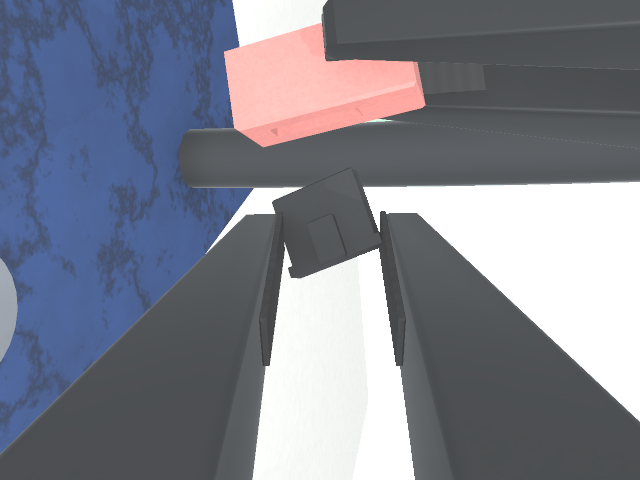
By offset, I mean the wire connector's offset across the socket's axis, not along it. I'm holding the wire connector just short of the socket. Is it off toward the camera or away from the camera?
It's off away from the camera.
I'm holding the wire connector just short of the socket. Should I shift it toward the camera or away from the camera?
I should shift it toward the camera.
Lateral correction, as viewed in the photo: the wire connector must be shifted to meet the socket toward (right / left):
Right
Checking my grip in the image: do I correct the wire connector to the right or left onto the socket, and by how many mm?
Right, 2.3 mm
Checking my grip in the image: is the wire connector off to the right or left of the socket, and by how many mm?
Left, 2.3 mm
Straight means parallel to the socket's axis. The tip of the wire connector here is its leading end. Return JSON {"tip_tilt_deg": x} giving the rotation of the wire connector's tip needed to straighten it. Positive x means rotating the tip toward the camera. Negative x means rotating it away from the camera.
{"tip_tilt_deg": 2}
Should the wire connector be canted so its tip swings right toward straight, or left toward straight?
Right
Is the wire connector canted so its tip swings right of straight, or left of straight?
Left
